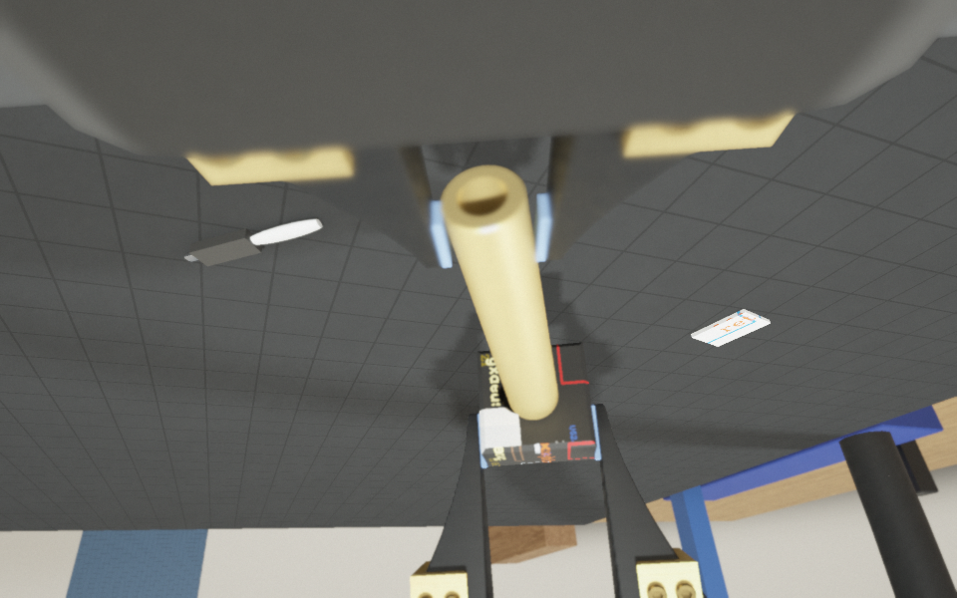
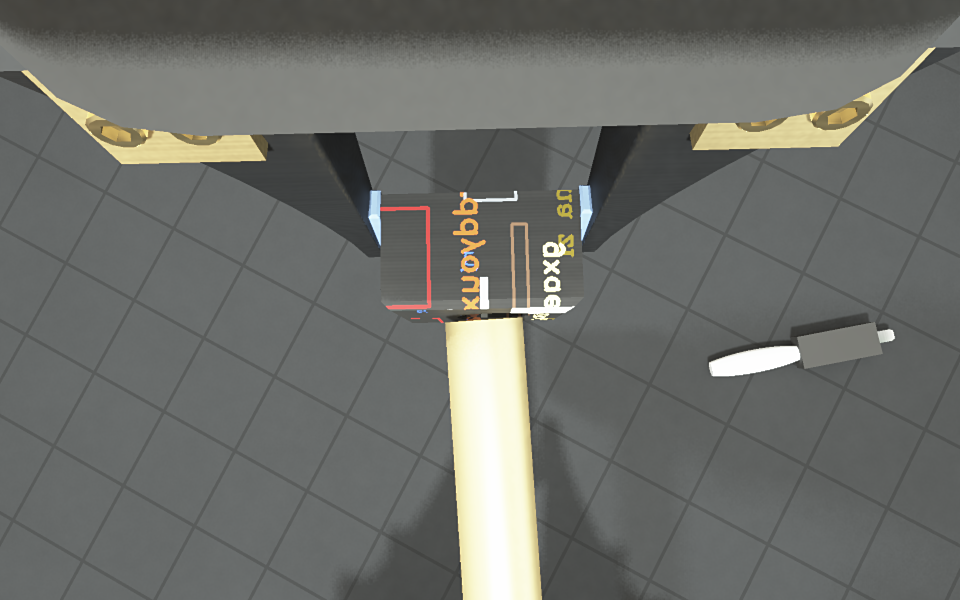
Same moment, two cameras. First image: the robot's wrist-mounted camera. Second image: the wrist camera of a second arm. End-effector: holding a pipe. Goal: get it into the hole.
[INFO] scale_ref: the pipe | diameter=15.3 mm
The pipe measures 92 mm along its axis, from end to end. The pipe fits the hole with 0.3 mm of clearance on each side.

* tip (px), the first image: [533, 395]
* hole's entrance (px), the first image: [522, 388]
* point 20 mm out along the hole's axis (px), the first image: [518, 365]
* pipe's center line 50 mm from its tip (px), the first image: [512, 316]
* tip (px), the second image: [483, 319]
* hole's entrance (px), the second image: [498, 316]
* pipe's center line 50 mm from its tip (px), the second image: [501, 576]
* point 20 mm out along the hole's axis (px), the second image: [501, 416]
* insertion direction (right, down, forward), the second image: [-0.02, -0.99, 0.11]
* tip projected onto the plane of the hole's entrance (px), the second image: [483, 315]
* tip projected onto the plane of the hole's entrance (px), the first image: [533, 396]
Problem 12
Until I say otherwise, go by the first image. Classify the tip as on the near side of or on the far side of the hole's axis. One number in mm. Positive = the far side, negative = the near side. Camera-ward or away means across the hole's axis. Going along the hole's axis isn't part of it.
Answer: -3.2
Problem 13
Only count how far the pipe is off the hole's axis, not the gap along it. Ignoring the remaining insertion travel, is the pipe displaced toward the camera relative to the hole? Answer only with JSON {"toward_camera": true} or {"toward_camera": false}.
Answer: {"toward_camera": true}
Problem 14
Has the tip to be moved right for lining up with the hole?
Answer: no
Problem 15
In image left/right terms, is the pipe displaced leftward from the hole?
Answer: No
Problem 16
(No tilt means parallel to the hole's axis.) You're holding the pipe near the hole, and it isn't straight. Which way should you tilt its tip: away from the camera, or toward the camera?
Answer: away
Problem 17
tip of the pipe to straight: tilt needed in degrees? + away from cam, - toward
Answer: +5°
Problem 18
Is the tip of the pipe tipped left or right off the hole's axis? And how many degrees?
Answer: right, 2°
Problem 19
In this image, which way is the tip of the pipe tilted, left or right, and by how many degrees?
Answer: Right, 2 degrees
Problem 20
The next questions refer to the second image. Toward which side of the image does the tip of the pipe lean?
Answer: Left
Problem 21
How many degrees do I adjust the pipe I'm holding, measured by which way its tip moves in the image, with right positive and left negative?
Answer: 2°
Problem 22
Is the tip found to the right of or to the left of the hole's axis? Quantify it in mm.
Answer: left, 3.0 mm
